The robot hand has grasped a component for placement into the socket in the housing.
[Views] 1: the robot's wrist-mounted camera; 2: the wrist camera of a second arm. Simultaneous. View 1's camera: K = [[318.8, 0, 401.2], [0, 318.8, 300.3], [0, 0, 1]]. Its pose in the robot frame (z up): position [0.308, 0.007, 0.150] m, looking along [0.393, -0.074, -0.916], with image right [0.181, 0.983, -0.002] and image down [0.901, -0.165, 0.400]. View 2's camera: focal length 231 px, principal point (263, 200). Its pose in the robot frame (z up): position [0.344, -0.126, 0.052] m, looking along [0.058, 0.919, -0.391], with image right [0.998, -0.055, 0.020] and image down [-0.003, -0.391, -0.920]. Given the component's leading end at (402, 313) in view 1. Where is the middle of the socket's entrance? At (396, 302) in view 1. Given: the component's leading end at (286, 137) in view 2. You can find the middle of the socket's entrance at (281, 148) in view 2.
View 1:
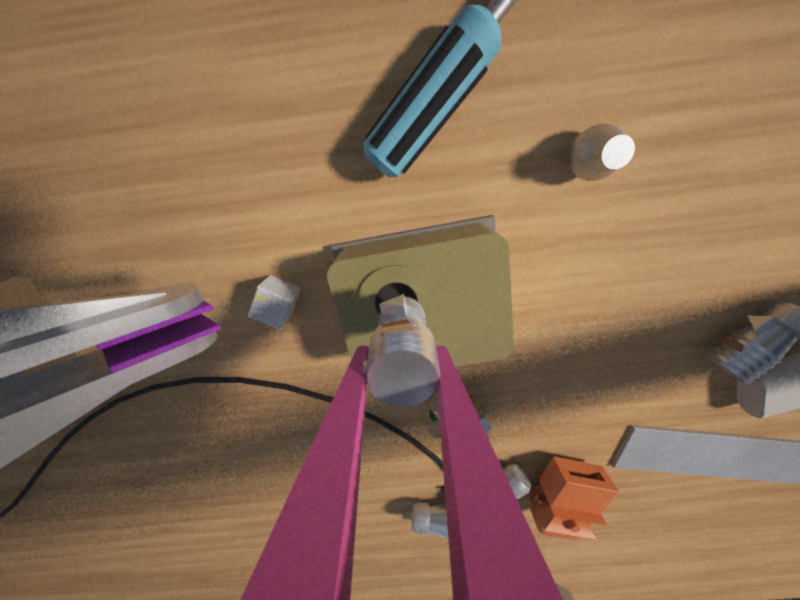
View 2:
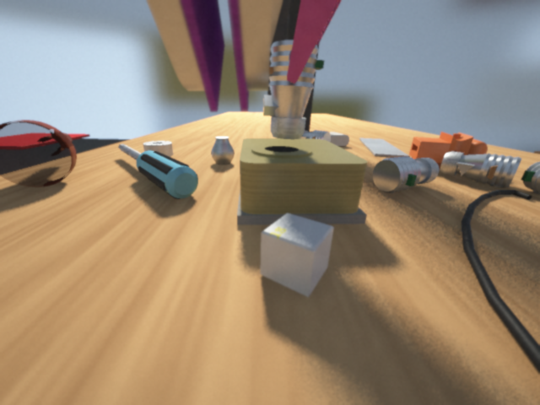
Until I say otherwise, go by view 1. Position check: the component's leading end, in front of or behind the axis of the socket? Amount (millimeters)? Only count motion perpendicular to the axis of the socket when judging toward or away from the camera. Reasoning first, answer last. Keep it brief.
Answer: View 1: leading end at (402, 313), socket at (396, 302)
View 2: leading end at (286, 137), socket at (281, 148)
Let g be the gap along the axis, d the offset away from view 1's camera, and s the offset to the right in view 1
s ≈ 2.5 mm
In view 1 it looks 4.2 mm out along the axis: 0.41 g + 0.91 d - 0.02 s = 4.2
In view 2 it looks 6.0 mm out along the axis: 0.98 g - 0.01 d + 0.18 s = 6.0
Solving: g = 5.7 mm, d = 2.1 mm
Answer: 2.1 mm behind

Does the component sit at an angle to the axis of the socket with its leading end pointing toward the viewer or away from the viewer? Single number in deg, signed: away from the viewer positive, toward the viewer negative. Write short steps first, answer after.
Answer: If it were straight, the component would be seen about 26° from end-on
It's seen about 28° from end-on
Its rear end leans 28 - 26 = 2° away from the viewer, so its leading end points toward the viewer
Answer: -2
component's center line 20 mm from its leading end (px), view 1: (402, 340)
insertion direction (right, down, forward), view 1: [0.00, -0.40, 0.92]
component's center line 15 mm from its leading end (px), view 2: (289, 106)
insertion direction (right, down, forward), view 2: [-0.02, 0.92, 0.39]
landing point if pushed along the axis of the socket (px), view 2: (285, 148)
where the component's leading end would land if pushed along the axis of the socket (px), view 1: (402, 307)

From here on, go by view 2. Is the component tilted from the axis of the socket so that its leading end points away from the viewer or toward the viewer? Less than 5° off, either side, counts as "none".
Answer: none

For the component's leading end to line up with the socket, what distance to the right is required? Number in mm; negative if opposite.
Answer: -2.3
